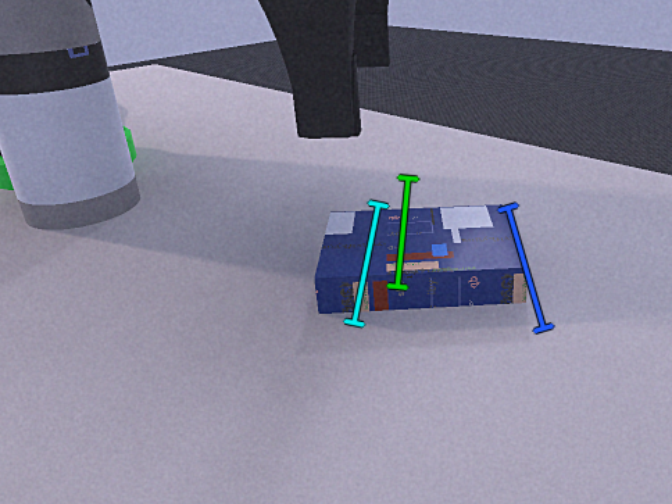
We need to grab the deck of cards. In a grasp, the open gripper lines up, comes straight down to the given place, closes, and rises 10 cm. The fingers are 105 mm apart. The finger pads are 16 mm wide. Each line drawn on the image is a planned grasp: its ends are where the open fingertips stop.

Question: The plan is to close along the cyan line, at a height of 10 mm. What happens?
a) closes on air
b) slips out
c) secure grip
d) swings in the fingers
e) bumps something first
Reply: c
